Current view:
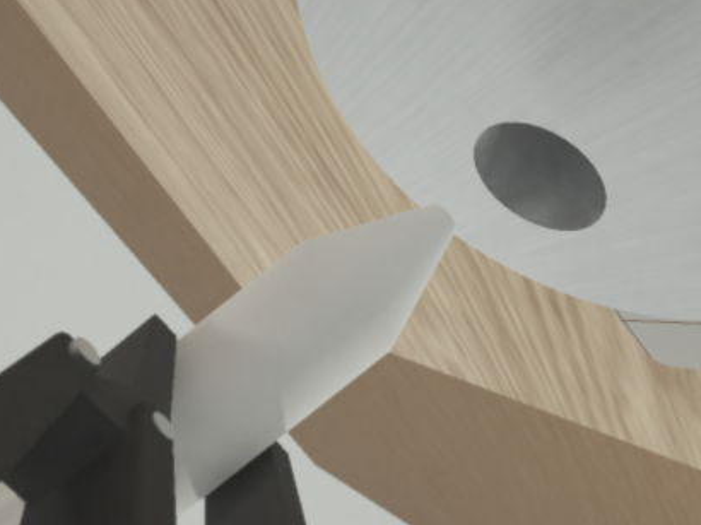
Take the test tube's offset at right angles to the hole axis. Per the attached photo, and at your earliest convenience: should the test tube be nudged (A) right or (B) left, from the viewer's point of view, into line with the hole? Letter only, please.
A

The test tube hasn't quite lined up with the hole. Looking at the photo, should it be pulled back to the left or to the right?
It should be pulled back to the right.

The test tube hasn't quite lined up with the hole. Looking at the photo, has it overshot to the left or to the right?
It has overshot to the left.

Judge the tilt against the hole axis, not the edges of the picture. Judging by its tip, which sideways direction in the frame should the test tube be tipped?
Left

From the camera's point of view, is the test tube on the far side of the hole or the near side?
The near side

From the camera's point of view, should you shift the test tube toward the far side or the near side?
The far side

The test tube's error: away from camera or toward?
Toward the camera.

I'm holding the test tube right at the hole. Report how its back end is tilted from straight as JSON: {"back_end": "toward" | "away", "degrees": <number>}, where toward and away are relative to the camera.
{"back_end": "away", "degrees": 6.9}

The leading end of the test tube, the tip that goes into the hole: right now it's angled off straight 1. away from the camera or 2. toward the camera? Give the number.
2

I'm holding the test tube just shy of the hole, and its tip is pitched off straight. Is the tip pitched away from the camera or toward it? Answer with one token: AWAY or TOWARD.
TOWARD
